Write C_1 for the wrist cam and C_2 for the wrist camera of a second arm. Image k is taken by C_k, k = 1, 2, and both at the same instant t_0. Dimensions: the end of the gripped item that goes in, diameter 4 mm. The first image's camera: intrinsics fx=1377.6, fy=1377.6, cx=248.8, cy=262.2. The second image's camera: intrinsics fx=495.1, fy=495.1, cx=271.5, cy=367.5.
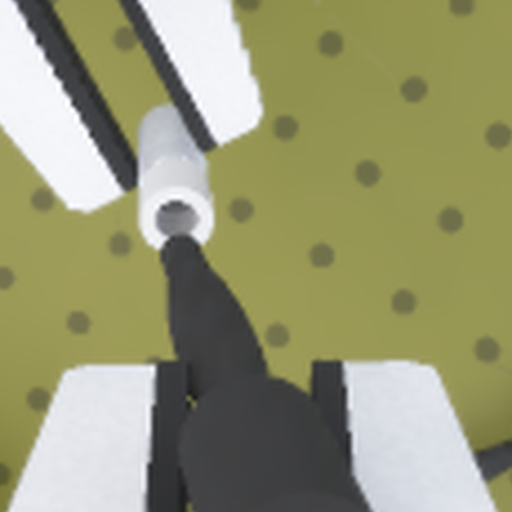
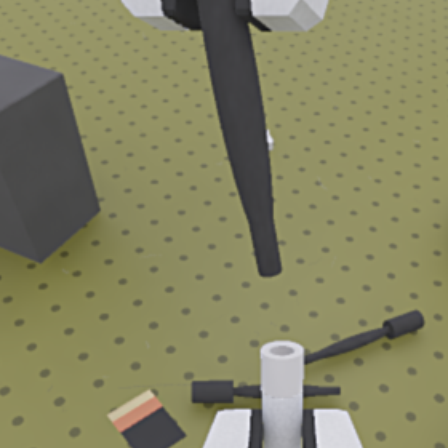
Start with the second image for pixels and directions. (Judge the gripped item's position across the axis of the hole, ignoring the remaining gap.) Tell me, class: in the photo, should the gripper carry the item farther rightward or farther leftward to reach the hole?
It should carry it farther rightward.

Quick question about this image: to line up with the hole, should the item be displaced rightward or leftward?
It should be displaced rightward.

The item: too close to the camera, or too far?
Too close

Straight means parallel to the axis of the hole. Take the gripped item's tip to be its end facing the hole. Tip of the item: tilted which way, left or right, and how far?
8.9° to the right

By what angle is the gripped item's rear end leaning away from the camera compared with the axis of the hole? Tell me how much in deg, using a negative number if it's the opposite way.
-8.0

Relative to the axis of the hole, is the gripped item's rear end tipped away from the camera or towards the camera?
towards
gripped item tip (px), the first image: x=180, y=253
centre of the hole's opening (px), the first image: x=176, y=220
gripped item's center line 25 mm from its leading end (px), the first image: x=214, y=342
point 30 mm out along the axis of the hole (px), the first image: x=187, y=372
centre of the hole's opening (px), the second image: x=282, y=349
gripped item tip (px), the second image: x=270, y=272
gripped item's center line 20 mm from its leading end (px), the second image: x=246, y=140
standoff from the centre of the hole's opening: 16 mm
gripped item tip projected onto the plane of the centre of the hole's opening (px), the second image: x=271, y=358
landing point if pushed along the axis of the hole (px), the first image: x=175, y=185
